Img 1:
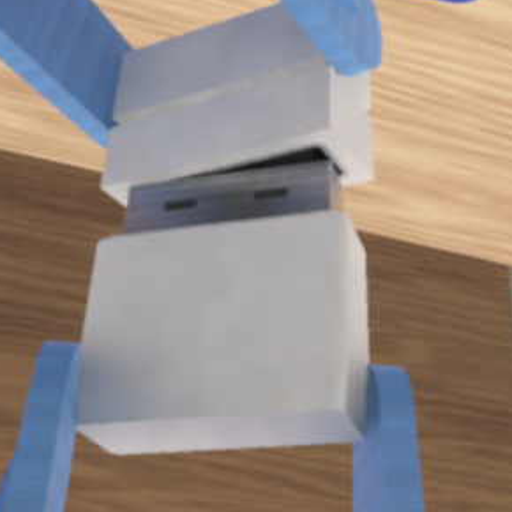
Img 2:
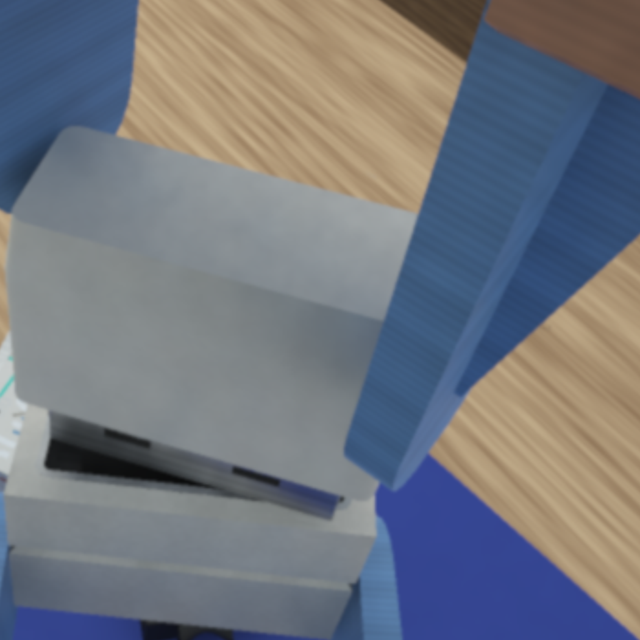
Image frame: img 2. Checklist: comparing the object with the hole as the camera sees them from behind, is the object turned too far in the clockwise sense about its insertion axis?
Yes
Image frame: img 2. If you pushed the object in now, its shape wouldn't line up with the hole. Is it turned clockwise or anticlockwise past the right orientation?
It's turned clockwise past it.
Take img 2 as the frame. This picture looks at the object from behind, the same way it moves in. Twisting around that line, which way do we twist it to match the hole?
Counterclockwise.
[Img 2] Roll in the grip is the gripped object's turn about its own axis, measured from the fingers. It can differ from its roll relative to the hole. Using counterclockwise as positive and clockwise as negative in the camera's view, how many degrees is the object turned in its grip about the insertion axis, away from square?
+23°
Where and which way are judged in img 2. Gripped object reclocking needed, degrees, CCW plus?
-23°
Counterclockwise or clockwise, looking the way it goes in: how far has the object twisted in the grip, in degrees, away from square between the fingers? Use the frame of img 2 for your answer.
counterclockwise, 23 degrees
